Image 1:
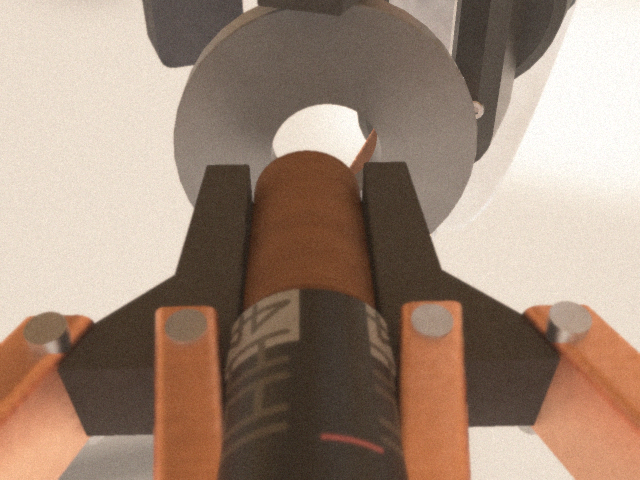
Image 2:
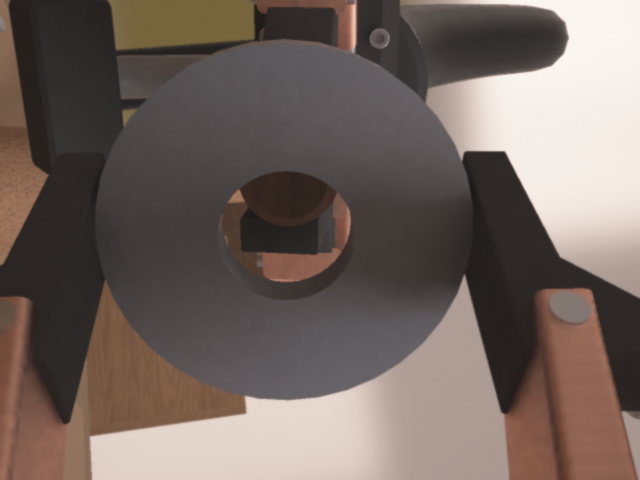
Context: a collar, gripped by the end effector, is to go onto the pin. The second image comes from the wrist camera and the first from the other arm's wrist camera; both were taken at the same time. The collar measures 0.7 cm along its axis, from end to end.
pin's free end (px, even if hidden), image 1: (307, 190)
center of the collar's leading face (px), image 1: (326, 155)
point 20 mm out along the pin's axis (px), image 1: (306, 132)
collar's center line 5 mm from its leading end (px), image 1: (325, 142)
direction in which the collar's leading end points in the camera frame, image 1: [0.03, 0.57, -0.82]
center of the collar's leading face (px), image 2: (286, 222)
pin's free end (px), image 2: (288, 181)
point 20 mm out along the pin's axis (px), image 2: (287, 220)
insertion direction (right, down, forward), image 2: [-0.03, -0.34, 0.94]
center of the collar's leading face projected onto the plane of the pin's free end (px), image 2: (287, 201)
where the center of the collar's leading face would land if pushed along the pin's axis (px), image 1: (328, 188)

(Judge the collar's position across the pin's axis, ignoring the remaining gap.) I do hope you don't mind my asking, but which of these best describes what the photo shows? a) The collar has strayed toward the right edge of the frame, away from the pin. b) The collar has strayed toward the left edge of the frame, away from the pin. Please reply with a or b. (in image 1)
a

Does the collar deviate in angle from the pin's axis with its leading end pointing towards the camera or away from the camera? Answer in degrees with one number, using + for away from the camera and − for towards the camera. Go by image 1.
-0.9

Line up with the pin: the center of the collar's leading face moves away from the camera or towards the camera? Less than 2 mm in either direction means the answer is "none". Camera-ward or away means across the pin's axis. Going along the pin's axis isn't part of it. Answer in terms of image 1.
none

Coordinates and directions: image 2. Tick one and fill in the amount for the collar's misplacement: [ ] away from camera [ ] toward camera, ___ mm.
Away from camera, 3.4 mm

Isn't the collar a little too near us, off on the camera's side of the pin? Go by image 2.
No
